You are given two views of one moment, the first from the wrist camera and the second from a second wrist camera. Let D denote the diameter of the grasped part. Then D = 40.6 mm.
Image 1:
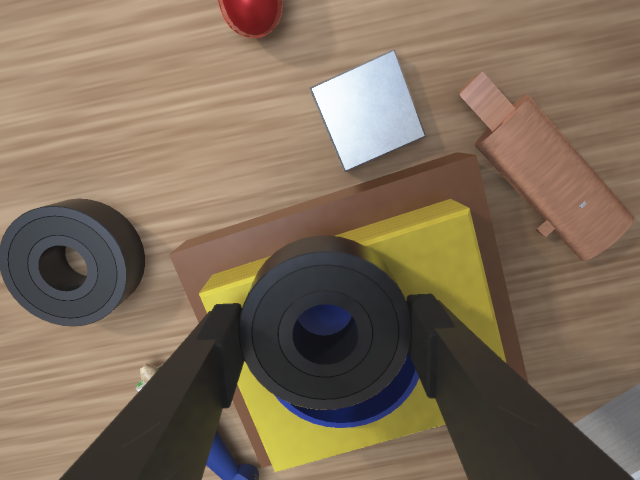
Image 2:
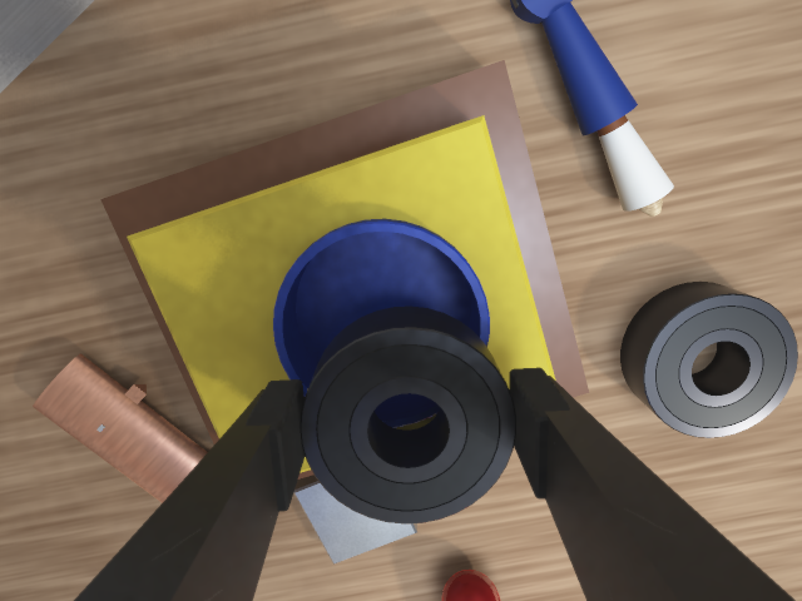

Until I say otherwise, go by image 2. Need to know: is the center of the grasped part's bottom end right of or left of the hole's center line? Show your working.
Leading end at (406, 397), hole at (381, 330)
Gap along the axis ≈ 0.2 mm
Pushed straight in, it lands at (406, 397)
Its miss has a component of 25.4 px right
Scale that way ≈ 4.74 px/mm
Offset = 25.4 / 4.74 = 5.4 mm
=> right
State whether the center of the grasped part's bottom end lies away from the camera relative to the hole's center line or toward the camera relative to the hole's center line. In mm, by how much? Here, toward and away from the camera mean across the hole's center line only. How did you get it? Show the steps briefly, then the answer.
Image 2: leading end at (406, 397), hole at (381, 330)
Image 1: leading end at (324, 309), hole at (343, 359)
Let g be the gap along the axis, d the offset away from image 2's camera, and s the offset to the right in image 2
s ≈ 5.4 mm
In image 2 it looks 13.9 mm out along the axis: 0.3 g + 0.95 d - 0.08 s = 13.9
In image 1 it looks -13.3 mm out along the axis: 0.51 g - 0.85 d - 0.11 s = -13.3
Solving: g = 0.2 mm, d = 15.0 mm
=> away, 15.0 mm
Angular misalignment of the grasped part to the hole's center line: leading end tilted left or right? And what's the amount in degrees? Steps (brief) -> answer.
Leading end at (406, 397)
10 mm back along its center line: (407, 419)
If it were straight, that would be at (407, 419)
The difference has a component of 0.0 px left
At about 5.1 px/mm, that's 0.0 / 5.1 = 0.0 mm
Its back end leans asin(0.0 / 10) = 0° that way
=> 0 degrees
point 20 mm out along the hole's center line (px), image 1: (348, 404)
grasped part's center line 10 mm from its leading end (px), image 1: (325, 325)
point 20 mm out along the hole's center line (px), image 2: (378, 366)
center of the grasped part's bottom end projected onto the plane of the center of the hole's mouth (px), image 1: (324, 308)
